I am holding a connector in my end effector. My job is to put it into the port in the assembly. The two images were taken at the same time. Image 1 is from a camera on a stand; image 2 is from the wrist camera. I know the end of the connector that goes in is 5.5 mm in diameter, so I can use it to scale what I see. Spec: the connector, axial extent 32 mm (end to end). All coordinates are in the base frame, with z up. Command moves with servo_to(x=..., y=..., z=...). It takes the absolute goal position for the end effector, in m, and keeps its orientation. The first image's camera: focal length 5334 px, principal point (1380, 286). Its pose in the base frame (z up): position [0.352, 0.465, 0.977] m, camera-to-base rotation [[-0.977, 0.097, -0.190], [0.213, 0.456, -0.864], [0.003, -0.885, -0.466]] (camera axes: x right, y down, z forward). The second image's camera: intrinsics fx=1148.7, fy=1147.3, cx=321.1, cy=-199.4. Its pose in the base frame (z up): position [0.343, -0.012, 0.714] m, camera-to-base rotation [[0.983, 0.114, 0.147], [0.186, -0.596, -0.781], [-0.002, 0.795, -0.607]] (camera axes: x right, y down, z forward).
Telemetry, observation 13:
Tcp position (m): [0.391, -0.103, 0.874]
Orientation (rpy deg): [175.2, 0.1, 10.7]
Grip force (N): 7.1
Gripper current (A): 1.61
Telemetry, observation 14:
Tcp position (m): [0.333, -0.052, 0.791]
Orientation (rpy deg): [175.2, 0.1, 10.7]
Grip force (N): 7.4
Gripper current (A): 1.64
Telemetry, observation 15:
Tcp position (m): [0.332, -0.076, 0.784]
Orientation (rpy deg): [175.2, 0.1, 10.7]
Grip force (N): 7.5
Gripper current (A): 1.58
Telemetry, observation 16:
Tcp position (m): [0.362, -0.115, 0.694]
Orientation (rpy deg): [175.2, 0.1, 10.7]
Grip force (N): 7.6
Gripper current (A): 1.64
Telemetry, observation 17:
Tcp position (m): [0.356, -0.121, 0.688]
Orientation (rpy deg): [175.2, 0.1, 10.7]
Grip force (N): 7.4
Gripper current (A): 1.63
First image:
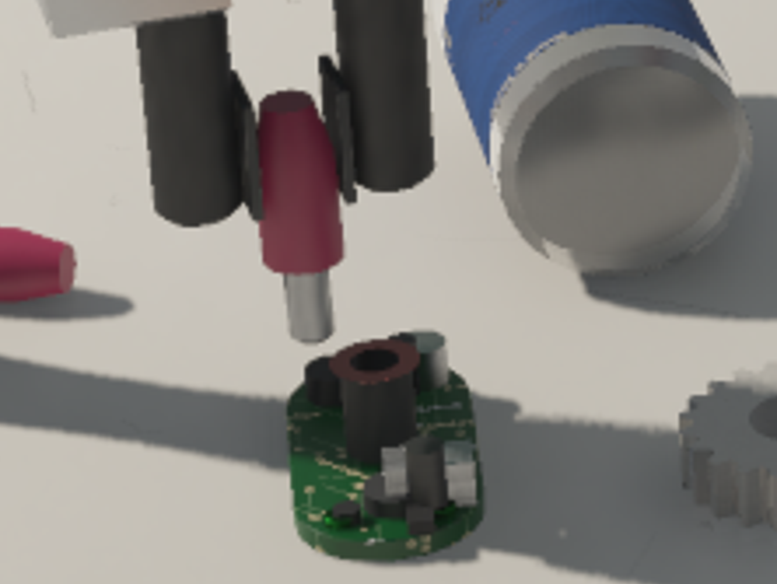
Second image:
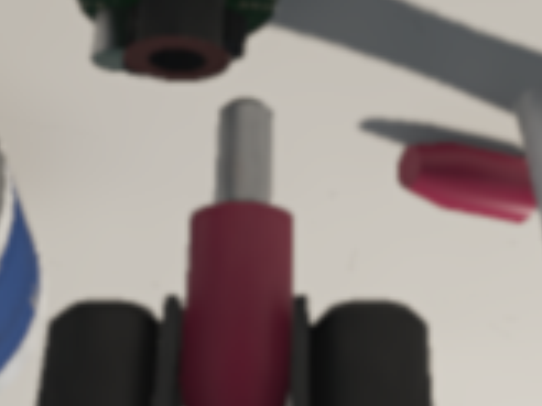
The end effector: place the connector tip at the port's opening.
servo_to(x=0.349, y=-0.122, z=0.683)
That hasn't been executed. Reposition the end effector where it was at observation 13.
servo_to(x=0.391, y=-0.103, z=0.874)
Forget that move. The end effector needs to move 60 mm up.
servo_to(x=0.356, y=-0.121, z=0.748)
